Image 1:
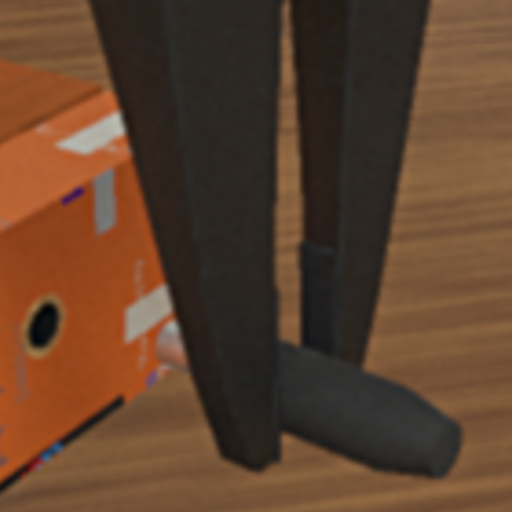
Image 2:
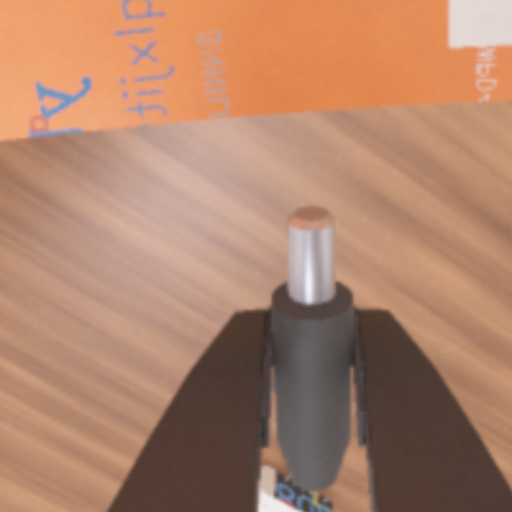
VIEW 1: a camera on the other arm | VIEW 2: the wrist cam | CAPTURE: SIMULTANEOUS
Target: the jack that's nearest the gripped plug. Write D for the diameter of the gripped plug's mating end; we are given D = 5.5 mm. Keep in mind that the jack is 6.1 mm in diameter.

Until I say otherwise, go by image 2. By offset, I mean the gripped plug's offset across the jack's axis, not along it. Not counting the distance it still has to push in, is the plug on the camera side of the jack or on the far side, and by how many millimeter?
On the camera side, 3 mm.
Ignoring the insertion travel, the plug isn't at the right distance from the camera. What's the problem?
It's too close to the camera.
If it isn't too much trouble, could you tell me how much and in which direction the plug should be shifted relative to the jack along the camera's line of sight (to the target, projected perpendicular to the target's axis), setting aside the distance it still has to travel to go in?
3 mm away from the camera
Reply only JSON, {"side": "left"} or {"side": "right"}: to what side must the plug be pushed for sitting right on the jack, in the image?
{"side": "left"}
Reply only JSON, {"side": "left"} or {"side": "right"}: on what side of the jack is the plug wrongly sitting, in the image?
{"side": "right"}
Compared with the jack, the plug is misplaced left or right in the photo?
Right
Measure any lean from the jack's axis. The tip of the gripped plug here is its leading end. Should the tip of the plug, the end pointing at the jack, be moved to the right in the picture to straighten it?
No
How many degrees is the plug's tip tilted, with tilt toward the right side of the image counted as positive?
4°
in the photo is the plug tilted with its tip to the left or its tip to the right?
right
